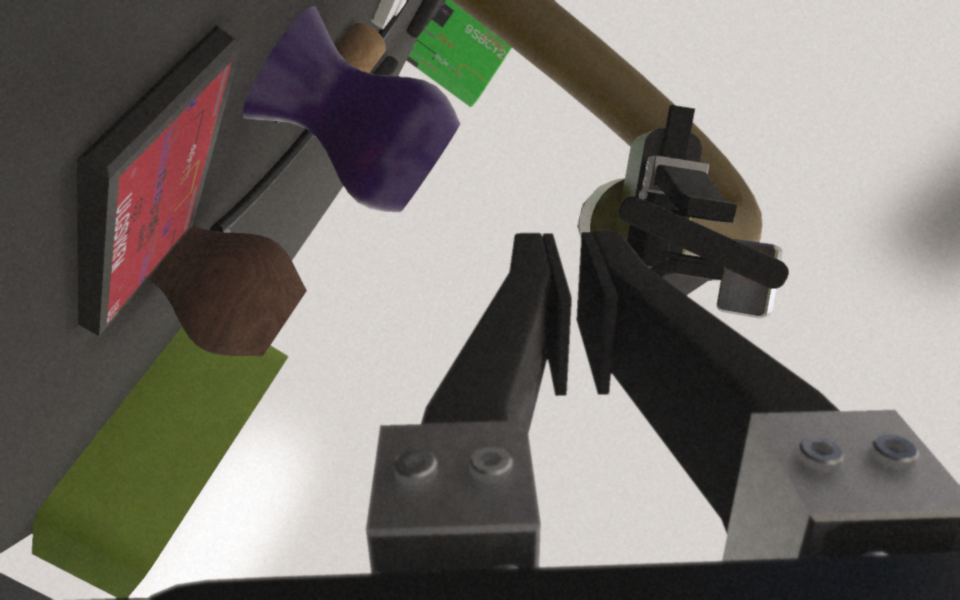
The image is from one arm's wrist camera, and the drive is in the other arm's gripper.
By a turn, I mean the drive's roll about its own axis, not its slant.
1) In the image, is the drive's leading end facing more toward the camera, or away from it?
toward
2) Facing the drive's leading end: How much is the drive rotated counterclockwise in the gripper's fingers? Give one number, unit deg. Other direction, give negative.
-15.5
